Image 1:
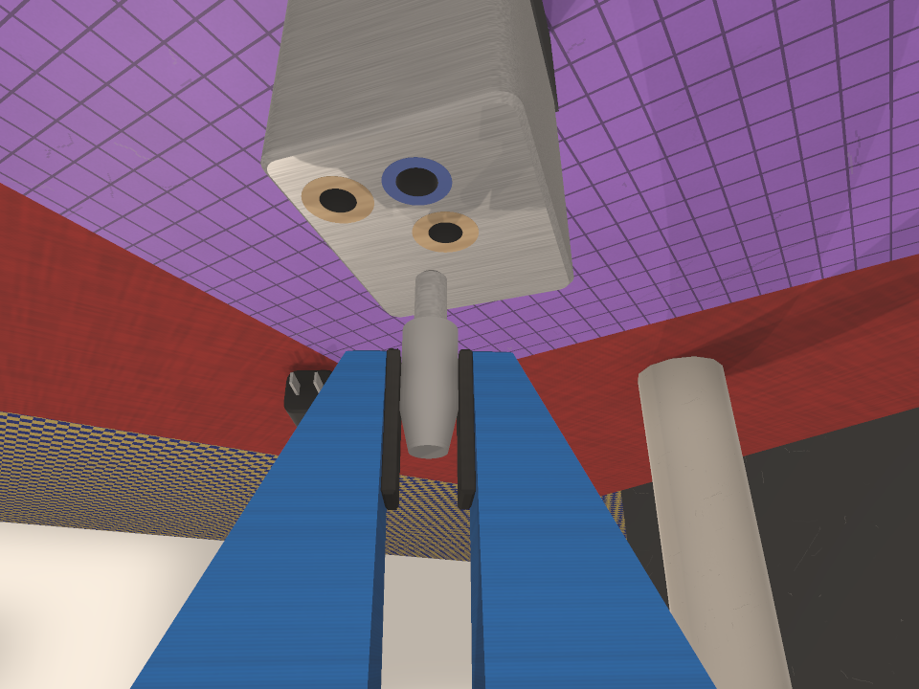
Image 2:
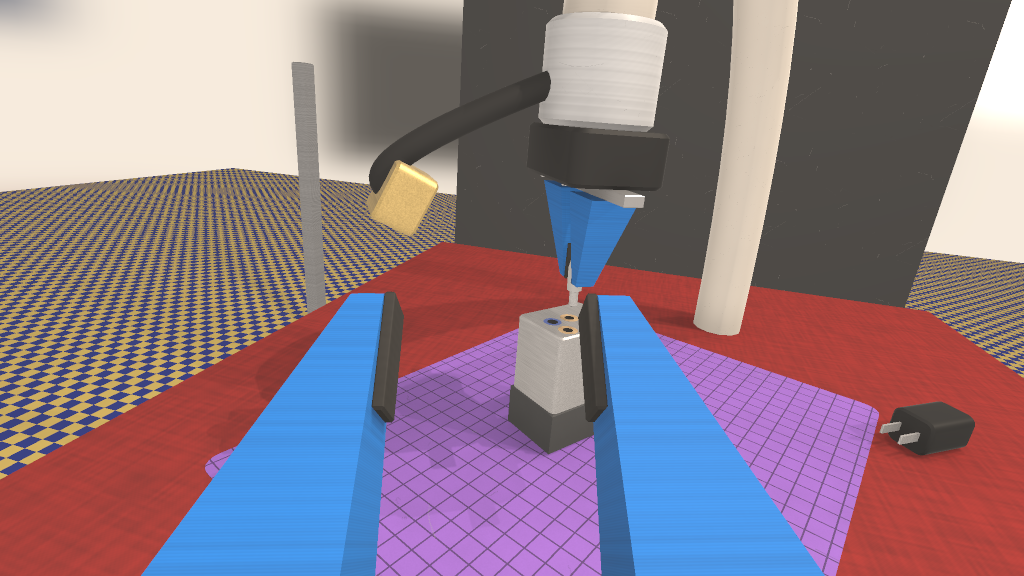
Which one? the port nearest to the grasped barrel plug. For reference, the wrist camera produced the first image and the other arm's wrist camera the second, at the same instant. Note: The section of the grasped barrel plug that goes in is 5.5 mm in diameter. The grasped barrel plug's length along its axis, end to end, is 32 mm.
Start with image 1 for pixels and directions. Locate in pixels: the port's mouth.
[445, 232]
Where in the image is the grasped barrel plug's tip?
[431, 276]
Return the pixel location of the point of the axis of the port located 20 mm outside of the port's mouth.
[445, 330]
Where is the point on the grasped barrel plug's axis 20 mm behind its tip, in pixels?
[429, 379]
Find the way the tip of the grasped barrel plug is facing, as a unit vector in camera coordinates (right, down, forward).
[-0.01, -0.87, 0.49]
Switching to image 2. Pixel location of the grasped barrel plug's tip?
[572, 305]
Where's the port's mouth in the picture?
[569, 317]
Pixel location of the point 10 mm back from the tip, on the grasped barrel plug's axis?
[574, 290]
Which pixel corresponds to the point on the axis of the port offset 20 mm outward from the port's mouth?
[572, 288]
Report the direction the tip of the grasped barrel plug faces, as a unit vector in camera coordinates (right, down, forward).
[-0.04, 0.94, 0.35]
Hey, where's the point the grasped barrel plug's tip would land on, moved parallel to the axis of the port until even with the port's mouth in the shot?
[571, 319]
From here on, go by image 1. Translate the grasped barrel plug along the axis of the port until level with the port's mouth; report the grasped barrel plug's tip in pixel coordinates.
[431, 233]
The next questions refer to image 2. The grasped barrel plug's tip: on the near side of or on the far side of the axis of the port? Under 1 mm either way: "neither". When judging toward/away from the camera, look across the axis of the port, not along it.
near side
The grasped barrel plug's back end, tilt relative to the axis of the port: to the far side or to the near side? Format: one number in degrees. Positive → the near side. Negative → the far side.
1
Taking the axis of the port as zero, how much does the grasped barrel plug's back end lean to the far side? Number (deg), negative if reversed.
-1
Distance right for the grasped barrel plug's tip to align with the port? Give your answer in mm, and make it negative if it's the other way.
-1.3
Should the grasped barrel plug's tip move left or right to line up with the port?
left
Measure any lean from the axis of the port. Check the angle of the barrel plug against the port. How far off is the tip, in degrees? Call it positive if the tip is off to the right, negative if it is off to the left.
+2°
